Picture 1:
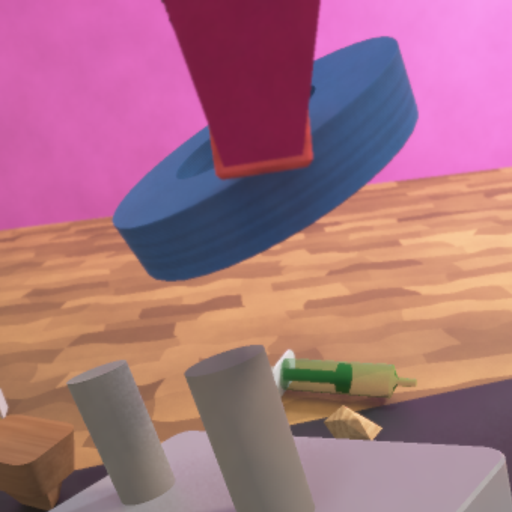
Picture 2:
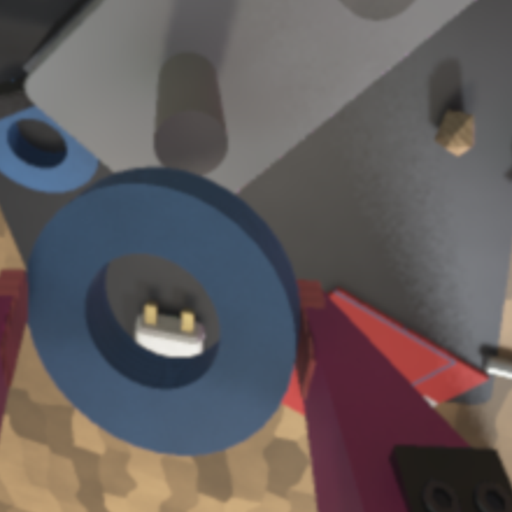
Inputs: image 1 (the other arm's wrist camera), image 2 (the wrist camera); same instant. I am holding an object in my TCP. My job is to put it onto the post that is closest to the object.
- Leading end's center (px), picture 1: (270, 188)
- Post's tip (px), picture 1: (223, 360)
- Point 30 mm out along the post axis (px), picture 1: (181, 238)
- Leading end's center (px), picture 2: (166, 294)
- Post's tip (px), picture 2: (190, 144)
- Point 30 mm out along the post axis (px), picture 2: (193, 207)
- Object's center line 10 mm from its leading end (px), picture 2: (153, 316)
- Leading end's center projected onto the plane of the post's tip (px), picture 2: (168, 211)
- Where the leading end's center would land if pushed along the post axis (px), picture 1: (312, 336)
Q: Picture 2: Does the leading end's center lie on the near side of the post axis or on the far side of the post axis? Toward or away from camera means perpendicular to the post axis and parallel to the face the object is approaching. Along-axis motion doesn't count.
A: Far side
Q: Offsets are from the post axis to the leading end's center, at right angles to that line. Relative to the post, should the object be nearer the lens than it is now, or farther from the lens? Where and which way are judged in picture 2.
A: Nearer
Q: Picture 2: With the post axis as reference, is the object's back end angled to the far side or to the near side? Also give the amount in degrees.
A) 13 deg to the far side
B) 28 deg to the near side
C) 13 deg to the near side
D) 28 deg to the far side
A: C
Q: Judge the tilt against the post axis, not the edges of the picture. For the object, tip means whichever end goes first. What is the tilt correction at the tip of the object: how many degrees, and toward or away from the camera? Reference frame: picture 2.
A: 13° toward the camera
